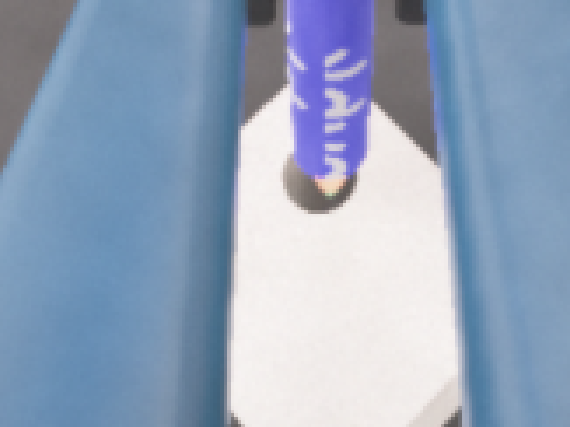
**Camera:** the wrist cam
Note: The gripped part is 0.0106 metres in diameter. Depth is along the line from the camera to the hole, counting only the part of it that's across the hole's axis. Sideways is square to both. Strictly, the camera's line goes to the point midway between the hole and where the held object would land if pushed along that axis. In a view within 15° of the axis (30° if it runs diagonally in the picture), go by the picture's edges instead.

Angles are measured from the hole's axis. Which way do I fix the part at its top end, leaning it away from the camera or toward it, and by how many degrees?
Toward the camera, 10.6°

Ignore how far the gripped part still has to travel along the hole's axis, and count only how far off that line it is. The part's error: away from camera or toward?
Toward the camera.

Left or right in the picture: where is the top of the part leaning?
Right

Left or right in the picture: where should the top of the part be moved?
Left

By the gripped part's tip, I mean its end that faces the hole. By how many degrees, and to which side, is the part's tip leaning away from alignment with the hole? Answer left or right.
14.3 degrees, left
